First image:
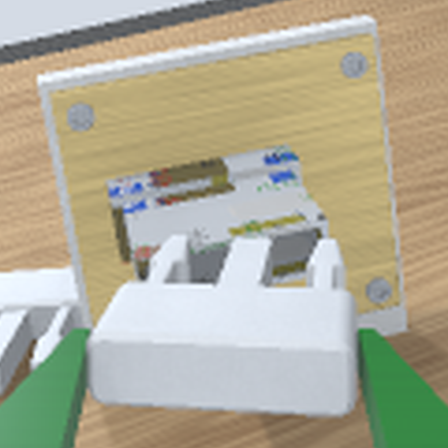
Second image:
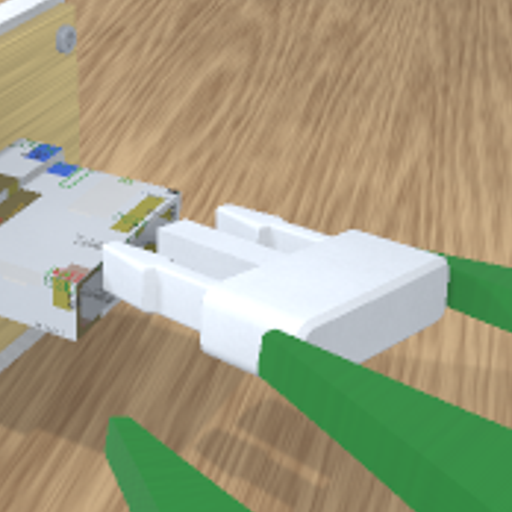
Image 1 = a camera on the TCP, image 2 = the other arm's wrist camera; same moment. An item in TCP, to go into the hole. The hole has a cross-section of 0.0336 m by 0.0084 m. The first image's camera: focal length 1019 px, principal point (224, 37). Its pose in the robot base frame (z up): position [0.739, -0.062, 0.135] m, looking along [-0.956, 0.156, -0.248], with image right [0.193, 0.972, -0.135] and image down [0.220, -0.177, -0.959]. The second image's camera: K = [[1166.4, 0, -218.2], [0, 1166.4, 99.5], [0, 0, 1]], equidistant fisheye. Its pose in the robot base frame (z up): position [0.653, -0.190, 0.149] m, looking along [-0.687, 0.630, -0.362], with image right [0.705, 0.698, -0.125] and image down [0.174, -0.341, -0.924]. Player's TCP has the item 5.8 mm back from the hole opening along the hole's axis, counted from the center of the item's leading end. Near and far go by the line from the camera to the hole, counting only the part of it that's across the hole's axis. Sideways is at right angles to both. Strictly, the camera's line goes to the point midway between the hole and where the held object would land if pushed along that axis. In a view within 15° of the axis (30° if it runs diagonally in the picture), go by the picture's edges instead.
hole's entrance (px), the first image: (236, 265)
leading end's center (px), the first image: (253, 258)
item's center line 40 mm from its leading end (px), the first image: (222, 360)
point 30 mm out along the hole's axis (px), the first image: (276, 348)
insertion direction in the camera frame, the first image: [-0.19, -0.22, 0.96]
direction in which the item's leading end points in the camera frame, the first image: [0.14, -0.15, 0.98]
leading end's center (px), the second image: (168, 245)
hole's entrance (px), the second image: (131, 262)
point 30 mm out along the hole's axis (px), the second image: (292, 308)
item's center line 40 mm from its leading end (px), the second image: (354, 314)
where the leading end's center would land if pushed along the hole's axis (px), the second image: (138, 237)
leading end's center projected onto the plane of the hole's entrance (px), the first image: (246, 244)

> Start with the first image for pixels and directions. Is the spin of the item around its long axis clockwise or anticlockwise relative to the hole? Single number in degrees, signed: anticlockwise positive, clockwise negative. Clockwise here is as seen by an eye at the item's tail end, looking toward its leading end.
-7

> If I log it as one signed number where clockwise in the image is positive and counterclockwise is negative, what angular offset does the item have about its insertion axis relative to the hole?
7°

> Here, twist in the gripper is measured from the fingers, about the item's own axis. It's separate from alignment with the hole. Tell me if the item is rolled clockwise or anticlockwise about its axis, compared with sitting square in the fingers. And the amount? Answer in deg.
anticlockwise, 1°

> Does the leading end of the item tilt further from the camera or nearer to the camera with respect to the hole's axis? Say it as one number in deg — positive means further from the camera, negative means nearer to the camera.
12

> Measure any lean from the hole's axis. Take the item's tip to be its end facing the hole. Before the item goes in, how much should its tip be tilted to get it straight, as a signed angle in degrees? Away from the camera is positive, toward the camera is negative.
-12°

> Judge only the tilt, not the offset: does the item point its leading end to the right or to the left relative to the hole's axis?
right

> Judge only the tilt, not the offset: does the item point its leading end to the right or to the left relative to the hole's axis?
right
